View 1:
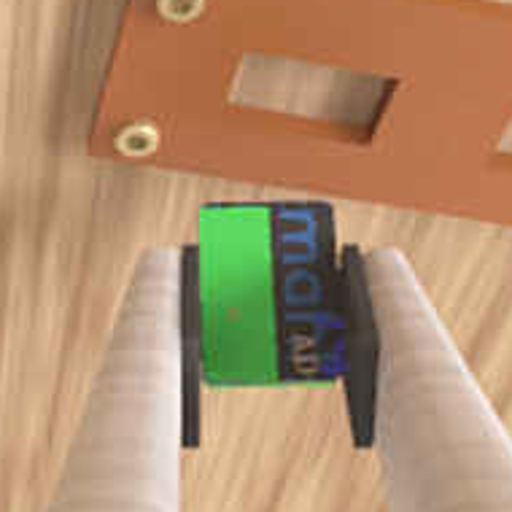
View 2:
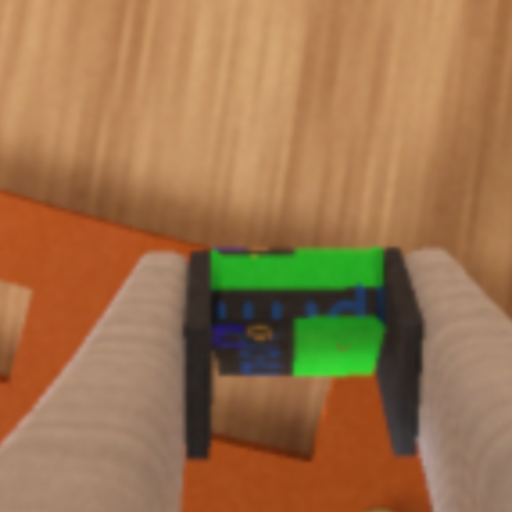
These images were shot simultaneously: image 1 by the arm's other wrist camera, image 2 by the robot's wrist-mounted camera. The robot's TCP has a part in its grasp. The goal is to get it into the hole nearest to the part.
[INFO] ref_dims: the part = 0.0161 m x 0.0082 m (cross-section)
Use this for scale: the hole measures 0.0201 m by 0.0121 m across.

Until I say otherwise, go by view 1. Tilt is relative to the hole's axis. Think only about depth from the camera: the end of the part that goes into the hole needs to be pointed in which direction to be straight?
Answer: Away from the camera
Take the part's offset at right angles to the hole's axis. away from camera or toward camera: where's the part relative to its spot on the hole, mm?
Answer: away from camera, 7.9 mm
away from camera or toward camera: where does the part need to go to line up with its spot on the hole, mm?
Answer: toward camera, 7.9 mm
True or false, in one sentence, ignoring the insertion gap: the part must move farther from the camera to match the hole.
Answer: False, it must not move farther from the camera.
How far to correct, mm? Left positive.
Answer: -7.0 mm
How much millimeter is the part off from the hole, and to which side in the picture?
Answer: 7.0 mm to the left
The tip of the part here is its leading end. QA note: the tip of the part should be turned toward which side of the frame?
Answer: Left
